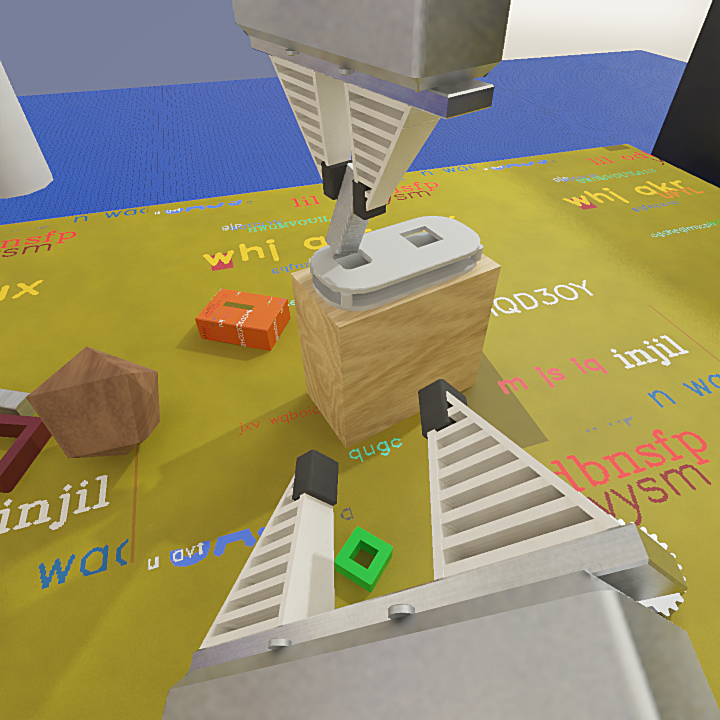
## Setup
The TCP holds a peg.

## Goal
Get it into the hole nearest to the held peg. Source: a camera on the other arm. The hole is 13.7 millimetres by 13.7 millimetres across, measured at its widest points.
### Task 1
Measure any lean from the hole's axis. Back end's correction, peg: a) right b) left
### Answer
b
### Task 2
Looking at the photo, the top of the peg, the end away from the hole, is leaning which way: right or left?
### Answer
right
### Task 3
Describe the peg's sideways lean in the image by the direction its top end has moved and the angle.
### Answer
Right, 18°
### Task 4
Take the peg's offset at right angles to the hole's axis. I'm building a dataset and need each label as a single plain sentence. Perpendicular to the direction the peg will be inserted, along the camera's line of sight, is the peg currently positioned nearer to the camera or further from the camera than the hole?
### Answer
It is positioned further from the camera.
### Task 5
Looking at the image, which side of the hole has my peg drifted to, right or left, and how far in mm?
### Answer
Left, 5 mm
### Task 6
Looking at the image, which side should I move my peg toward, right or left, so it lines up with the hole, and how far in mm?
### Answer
Right, 5 mm
